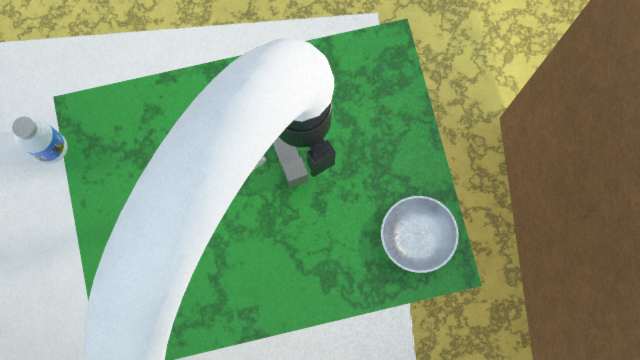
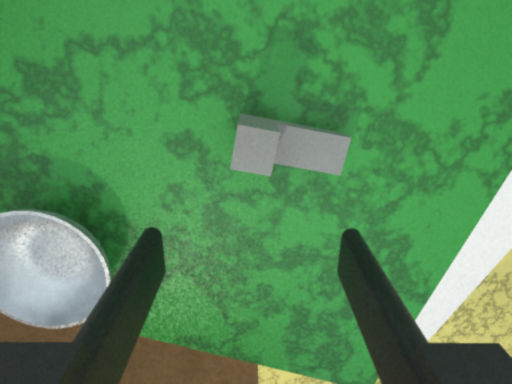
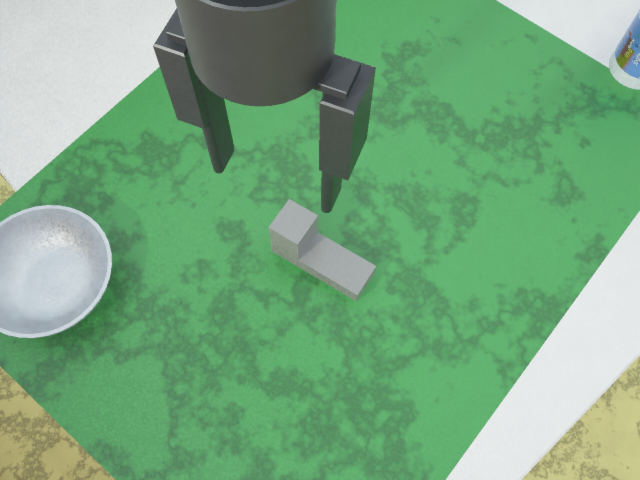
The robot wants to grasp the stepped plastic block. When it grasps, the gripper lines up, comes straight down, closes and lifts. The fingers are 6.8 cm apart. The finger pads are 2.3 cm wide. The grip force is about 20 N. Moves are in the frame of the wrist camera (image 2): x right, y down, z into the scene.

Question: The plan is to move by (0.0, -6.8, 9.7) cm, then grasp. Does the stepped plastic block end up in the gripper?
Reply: Yes

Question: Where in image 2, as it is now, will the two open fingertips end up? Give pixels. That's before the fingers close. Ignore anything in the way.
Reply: (204, 126) and (303, 127)

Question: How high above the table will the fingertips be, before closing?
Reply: 2.9 cm

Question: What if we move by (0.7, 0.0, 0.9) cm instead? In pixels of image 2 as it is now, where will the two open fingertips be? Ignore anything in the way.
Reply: (187, 247) and (349, 247)

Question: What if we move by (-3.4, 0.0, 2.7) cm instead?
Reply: (108, 240) and (251, 241)

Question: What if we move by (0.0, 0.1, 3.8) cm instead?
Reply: (185, 239) and (319, 240)

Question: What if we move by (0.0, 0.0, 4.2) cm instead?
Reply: (187, 236) and (318, 237)

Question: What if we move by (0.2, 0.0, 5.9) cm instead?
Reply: (196, 232) and (315, 233)

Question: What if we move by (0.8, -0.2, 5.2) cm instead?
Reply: (205, 231) and (328, 231)

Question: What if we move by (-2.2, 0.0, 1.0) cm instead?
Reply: (120, 246) and (281, 247)
